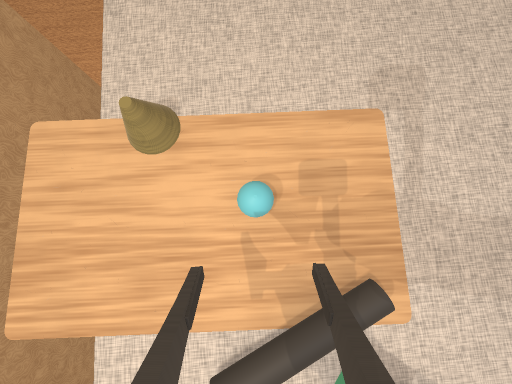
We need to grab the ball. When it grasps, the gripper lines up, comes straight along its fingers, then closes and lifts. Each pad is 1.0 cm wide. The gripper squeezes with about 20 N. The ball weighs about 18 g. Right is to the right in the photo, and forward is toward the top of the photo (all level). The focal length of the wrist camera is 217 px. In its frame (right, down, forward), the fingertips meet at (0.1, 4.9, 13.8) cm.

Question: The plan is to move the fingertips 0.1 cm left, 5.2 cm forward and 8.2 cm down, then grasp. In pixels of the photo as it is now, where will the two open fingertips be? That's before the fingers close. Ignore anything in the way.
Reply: (224, 202) and (289, 200)

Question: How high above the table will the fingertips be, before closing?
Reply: 2.1 cm

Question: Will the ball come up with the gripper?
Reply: Yes.

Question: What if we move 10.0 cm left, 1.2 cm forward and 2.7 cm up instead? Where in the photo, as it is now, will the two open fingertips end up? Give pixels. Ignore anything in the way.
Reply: (2, 257) and (134, 253)

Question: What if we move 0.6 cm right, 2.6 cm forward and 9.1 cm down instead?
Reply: (230, 227) and (295, 225)
